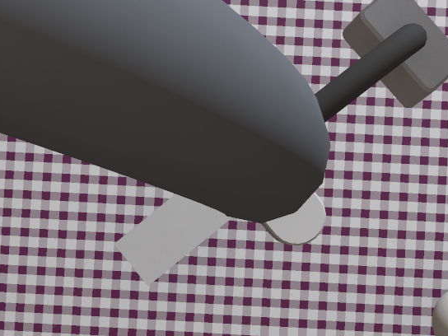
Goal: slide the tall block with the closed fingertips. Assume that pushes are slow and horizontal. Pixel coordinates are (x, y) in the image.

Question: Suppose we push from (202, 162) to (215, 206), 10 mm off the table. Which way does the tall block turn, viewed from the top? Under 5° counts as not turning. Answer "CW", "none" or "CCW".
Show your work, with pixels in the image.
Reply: In the image, it goes mostly down.
The center of mass is at (174, 230).
The push's line passes right of the center of mass.
Pushing down, right of the center of mass, turns it clockwise.
Answer: CW
